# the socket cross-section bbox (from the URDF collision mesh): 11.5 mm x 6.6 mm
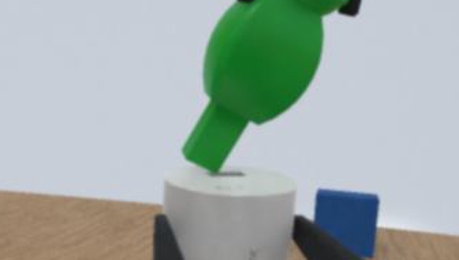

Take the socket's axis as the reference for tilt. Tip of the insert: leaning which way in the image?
Left

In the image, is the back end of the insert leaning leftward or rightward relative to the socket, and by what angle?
Rightward, 28.4°

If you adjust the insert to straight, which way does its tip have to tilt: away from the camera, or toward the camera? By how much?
Toward the camera, 5.8 degrees

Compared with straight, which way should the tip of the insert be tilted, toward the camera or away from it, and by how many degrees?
Toward the camera, 5.8°

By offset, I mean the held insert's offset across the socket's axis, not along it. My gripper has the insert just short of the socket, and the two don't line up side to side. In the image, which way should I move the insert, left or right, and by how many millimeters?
Right, 8.2 mm

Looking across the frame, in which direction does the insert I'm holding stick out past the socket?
To the left.
